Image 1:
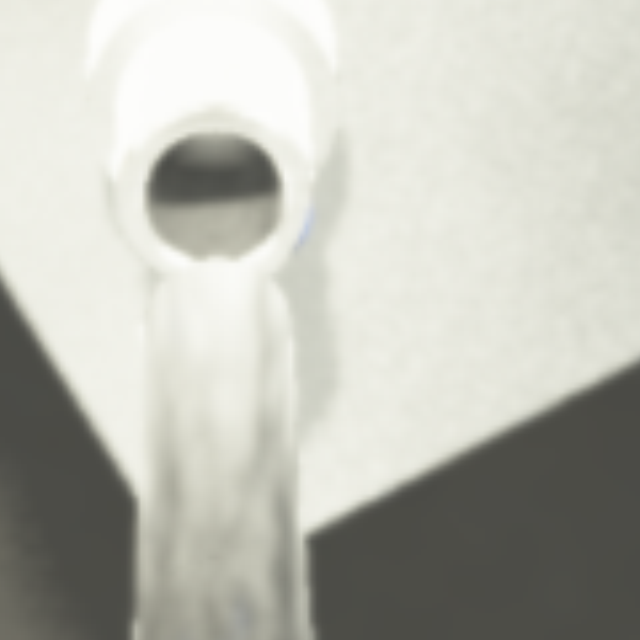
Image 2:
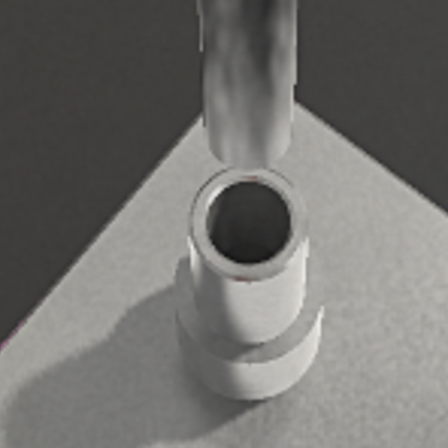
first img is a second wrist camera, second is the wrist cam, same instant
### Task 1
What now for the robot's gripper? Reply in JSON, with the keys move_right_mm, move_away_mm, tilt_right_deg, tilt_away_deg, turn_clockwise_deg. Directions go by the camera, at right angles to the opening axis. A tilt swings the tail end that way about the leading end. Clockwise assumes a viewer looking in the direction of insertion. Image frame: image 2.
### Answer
{"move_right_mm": 0.0, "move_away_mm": 0.0, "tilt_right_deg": 0, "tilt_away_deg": 0, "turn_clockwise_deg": 0}
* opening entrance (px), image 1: (214, 199)
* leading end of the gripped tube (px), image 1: (216, 329)
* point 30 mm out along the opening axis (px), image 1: (218, 388)
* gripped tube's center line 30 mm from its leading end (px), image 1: (221, 554)
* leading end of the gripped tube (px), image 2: (248, 127)
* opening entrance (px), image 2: (248, 220)
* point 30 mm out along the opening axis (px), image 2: (248, 85)
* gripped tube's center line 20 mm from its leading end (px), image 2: (248, 24)
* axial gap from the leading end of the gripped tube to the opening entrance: 21 mm
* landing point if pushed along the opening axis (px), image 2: (248, 220)
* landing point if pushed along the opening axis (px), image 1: (214, 199)
